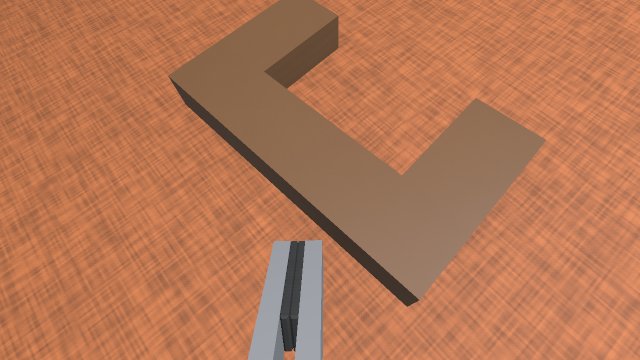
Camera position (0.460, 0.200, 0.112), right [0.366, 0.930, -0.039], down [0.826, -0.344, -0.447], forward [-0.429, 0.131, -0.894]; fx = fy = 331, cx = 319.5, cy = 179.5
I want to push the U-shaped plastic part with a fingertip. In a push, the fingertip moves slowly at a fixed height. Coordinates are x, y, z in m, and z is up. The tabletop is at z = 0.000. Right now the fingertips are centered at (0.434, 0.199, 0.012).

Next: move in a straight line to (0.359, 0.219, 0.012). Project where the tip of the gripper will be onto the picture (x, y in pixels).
(284, 69)

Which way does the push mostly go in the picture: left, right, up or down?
up

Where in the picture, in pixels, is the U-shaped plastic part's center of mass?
(328, 130)

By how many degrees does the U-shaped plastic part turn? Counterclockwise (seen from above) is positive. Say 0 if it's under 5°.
-16
